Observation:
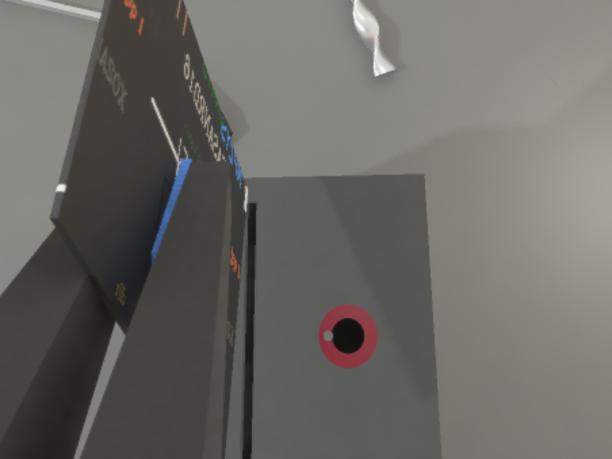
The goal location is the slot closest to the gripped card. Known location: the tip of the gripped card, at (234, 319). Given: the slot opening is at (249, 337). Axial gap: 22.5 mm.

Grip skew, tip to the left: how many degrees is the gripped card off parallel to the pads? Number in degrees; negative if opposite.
-7

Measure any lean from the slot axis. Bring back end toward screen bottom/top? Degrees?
Toward screen bottom, 19°

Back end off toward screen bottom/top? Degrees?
Toward screen top, 19°
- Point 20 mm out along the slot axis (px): (235, 330)
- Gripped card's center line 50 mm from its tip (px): (171, 175)
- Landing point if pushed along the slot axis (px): (249, 327)

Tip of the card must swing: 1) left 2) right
1

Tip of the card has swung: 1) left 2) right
2

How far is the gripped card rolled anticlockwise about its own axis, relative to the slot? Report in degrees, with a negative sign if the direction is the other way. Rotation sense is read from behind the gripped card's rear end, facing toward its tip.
0
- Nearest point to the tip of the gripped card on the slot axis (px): (234, 329)
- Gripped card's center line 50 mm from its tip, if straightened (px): (184, 289)

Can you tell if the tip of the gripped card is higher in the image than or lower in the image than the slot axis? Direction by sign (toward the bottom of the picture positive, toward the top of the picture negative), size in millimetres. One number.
-2
